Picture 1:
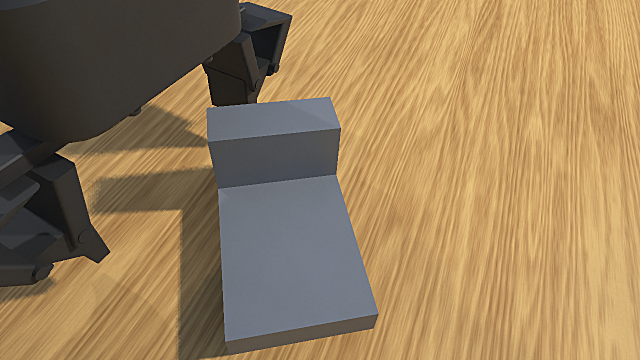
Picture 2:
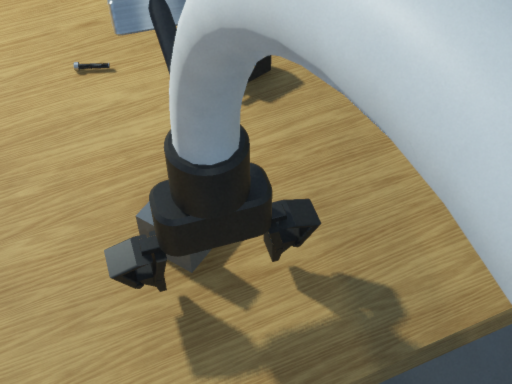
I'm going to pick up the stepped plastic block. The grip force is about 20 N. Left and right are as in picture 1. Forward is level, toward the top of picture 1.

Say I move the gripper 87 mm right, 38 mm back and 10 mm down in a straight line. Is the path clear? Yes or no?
No
